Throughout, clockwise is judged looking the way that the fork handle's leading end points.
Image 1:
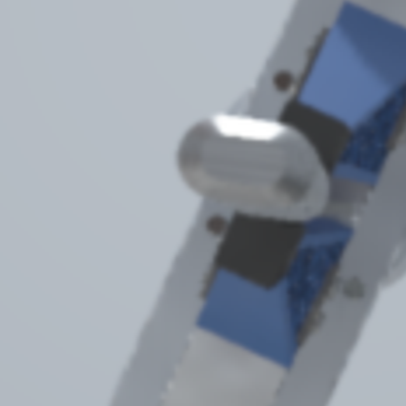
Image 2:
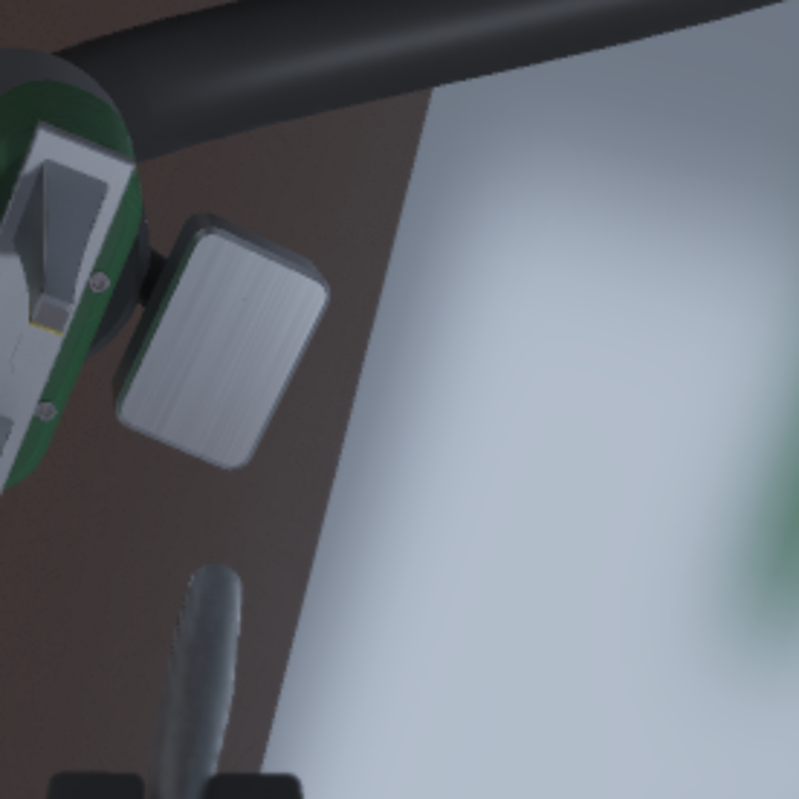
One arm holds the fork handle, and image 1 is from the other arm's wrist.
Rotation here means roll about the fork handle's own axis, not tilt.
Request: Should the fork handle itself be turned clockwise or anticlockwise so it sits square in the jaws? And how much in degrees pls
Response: 17 degrees anticlockwise
